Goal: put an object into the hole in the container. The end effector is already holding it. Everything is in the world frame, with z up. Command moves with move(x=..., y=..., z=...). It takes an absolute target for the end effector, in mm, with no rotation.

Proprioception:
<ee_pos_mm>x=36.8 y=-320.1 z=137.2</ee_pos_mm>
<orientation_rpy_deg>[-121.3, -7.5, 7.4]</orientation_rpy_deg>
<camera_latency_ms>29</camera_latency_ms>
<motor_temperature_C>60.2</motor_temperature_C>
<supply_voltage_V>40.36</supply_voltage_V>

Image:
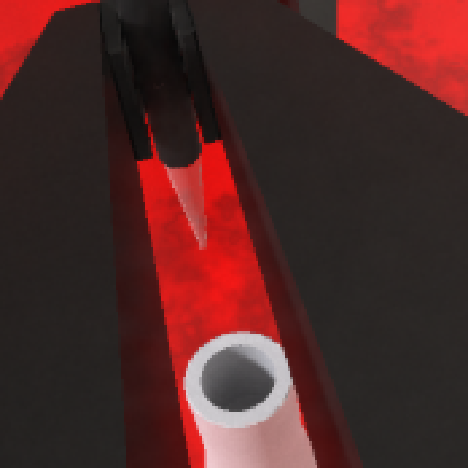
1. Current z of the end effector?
137.2
